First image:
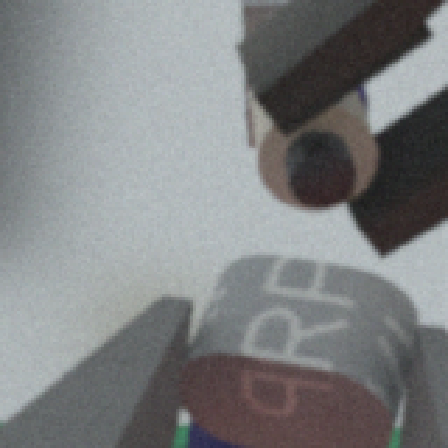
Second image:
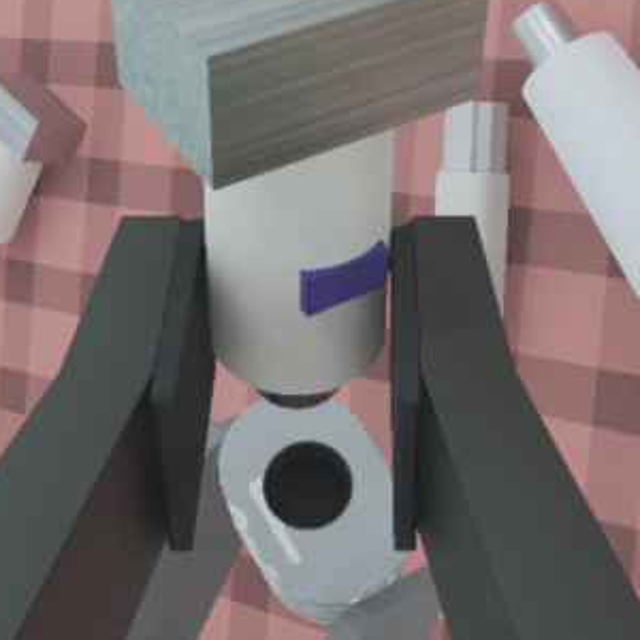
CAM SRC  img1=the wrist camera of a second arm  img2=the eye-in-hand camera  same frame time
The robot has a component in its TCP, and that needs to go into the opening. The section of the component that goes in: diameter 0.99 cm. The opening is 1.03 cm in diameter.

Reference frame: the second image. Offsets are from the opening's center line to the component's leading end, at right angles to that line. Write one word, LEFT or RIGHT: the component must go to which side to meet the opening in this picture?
RIGHT
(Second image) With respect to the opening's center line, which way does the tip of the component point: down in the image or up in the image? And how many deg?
down, 25.7 degrees
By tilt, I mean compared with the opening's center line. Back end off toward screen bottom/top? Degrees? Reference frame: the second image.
Toward screen top, 25.7°
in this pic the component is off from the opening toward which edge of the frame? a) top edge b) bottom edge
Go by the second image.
a
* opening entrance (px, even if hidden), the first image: [309, 306]
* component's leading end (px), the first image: [322, 181]
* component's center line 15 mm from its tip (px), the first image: [312, 133]
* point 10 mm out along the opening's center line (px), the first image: [329, 250]
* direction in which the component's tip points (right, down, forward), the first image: [0.19, 0.45, -0.87]
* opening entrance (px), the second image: [307, 484]
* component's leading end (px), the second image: [297, 376]
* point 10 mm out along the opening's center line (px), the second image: [306, 463]
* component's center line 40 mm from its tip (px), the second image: [299, 51]
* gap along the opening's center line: 25.0 mm
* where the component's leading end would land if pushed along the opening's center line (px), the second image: [303, 440]
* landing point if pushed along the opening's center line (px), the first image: [273, 312]
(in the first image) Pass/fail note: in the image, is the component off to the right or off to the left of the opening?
Off to the left
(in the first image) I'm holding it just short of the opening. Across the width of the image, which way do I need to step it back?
To the right.
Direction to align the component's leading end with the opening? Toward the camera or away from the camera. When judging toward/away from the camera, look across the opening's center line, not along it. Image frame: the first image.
toward
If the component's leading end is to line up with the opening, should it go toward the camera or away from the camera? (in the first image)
toward
